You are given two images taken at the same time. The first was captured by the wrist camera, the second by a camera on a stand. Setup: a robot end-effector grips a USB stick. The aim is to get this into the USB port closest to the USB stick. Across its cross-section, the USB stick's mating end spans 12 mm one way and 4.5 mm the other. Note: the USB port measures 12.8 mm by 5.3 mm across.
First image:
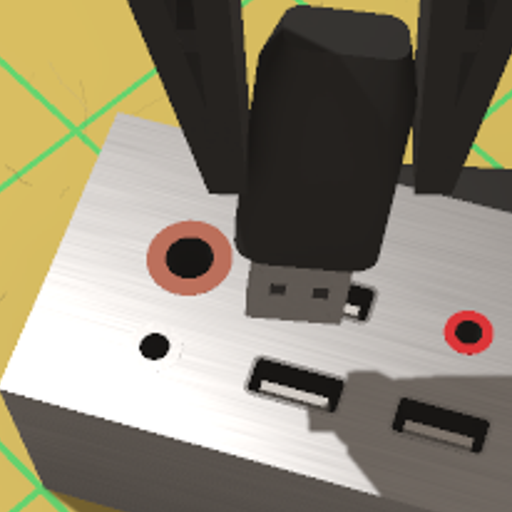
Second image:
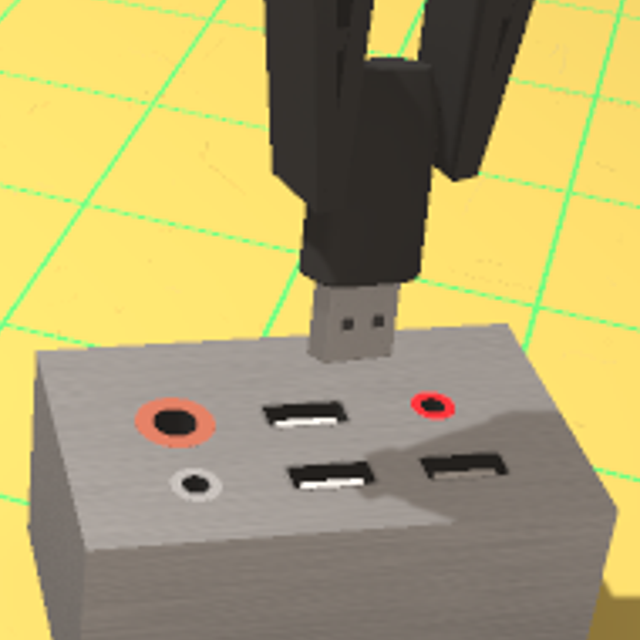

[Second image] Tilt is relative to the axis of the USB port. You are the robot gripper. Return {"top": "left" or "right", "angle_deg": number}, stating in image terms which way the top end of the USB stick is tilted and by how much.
{"top": "left", "angle_deg": 1.6}
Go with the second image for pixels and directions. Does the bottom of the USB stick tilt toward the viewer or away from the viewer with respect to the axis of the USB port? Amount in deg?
16.3° toward
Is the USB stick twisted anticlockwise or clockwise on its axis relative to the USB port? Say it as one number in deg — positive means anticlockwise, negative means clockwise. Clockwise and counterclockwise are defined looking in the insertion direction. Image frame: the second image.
16.9
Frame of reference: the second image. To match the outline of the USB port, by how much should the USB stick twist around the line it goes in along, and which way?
Clockwise, 16.9°.
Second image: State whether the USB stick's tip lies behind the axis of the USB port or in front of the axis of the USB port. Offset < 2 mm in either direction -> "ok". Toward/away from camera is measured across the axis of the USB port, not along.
ok
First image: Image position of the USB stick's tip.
x=293, y=309
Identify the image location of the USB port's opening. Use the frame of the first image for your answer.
x=296, y=385
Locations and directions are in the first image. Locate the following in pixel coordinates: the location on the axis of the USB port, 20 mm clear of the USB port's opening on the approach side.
x=292, y=317
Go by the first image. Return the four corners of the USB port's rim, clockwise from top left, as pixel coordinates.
x=258, y=357, x=345, y=381, x=334, y=414, x=246, y=389
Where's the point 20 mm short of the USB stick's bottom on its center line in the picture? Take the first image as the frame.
x=315, y=192
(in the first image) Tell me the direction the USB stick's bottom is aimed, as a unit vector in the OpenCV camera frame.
[-0.15, 0.60, 0.79]
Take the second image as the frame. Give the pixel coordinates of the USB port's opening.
x=331, y=475
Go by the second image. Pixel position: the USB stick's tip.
x=349, y=355
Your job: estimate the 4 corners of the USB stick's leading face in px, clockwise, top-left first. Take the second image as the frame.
x=306, y=354, x=374, y=346, x=392, y=356, x=323, y=364
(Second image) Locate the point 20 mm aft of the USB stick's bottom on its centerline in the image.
x=365, y=221
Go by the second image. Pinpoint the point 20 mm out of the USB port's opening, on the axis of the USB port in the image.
x=347, y=367
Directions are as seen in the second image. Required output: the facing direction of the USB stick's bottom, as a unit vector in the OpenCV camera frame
[-0.07, 0.96, 0.27]
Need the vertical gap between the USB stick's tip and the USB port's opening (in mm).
22.1
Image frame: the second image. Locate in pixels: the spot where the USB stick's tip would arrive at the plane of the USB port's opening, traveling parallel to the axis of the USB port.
x=331, y=475
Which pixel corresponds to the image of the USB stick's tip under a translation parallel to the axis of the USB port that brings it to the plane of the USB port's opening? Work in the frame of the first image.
x=296, y=385
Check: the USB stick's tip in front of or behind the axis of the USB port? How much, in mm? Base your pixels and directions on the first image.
0.0 mm
